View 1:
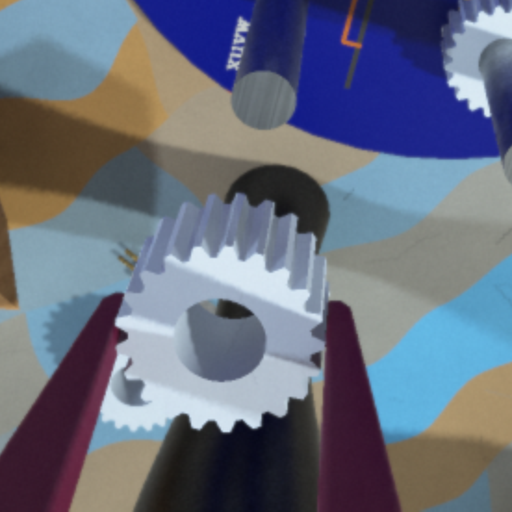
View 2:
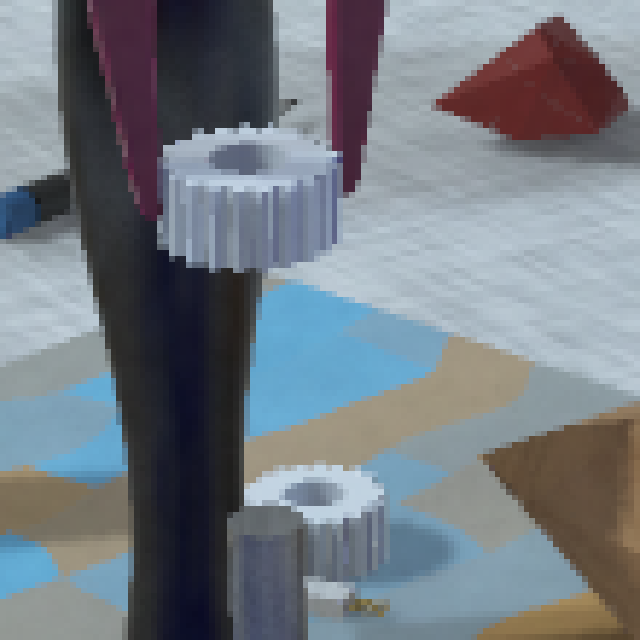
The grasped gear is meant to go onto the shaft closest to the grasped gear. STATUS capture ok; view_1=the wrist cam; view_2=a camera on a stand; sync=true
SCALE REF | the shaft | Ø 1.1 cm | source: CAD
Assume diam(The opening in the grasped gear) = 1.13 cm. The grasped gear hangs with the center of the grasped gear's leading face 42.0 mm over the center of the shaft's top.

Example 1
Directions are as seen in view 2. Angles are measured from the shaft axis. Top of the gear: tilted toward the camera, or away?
Toward

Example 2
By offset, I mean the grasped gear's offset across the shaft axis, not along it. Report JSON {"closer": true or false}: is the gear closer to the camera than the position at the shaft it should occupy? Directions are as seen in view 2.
{"closer": false}

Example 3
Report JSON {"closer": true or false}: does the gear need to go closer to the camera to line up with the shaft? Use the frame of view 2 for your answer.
{"closer": true}

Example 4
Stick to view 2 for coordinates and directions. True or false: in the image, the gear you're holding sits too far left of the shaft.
True

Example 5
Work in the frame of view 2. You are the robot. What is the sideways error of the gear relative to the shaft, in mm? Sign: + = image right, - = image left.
-0.8 mm
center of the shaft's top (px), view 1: (263, 100)
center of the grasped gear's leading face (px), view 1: (232, 280)
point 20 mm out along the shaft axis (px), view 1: (251, 165)
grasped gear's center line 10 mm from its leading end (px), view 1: (221, 330)
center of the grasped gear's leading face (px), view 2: (249, 236)
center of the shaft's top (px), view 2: (266, 520)
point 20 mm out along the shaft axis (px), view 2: (261, 391)
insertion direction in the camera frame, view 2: [0.02, 0.95, 0.32]
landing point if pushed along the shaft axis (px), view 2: (259, 510)
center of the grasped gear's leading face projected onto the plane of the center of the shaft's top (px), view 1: (262, 120)

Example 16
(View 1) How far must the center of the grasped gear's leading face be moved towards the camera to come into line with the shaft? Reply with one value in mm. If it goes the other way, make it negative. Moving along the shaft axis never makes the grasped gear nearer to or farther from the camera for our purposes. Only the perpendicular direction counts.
+3.6
